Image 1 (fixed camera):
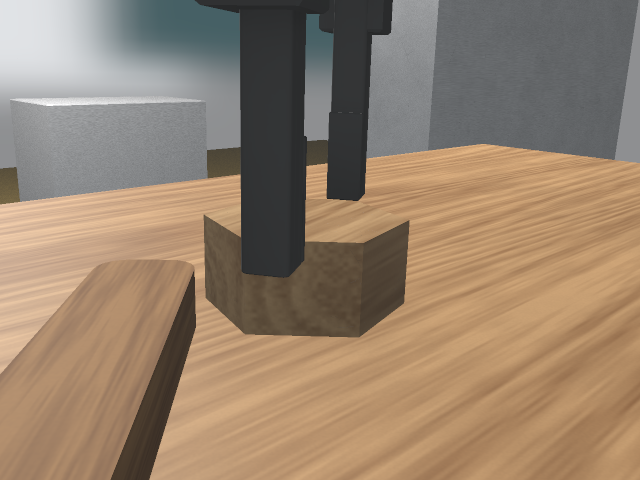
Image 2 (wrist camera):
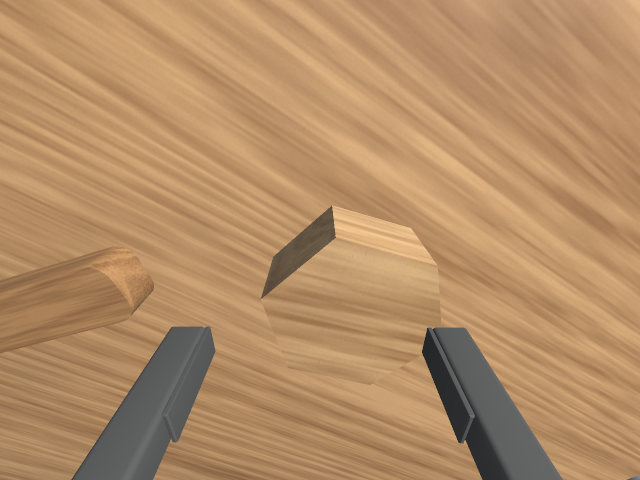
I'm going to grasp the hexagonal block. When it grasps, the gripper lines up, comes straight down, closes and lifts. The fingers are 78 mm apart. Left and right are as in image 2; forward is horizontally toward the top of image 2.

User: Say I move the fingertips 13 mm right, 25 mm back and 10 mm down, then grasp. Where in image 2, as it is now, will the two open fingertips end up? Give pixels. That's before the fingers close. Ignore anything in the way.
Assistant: (259, 364) and (435, 365)

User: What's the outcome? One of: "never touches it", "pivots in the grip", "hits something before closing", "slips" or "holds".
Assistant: slips
